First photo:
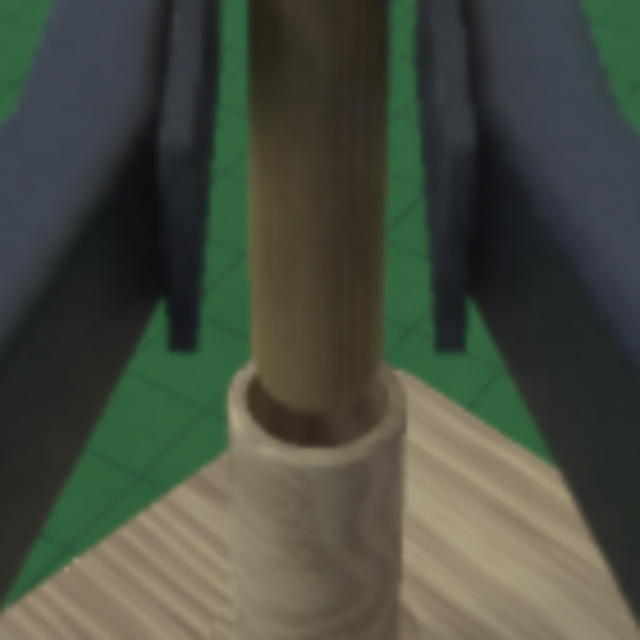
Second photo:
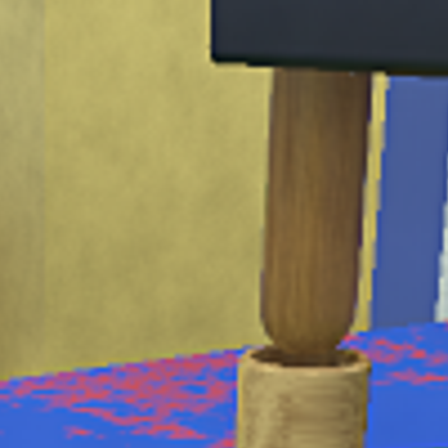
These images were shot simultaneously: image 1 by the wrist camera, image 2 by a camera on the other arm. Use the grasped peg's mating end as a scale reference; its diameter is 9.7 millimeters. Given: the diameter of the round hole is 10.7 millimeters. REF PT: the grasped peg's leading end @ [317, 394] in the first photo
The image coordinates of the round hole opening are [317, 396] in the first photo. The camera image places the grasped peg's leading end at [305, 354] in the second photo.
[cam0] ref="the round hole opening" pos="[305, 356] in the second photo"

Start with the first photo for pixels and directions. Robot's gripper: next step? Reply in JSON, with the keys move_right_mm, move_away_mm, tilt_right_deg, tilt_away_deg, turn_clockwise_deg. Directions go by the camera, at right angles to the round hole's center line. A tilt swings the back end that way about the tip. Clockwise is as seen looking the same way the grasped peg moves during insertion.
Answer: {"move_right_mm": 0.0, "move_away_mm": 0.0, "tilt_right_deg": 0, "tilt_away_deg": 0, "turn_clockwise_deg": 0}
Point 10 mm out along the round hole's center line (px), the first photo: [317, 290]
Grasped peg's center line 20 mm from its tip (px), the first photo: [318, 175]
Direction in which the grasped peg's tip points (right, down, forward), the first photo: [0.00, 0.89, 0.45]
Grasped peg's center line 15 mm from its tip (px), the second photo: [314, 198]
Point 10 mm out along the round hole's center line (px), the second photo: [311, 253]
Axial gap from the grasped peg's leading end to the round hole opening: 0.1 mm
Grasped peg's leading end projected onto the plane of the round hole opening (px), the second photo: [305, 356]
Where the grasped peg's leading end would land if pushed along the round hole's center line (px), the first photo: [317, 396]
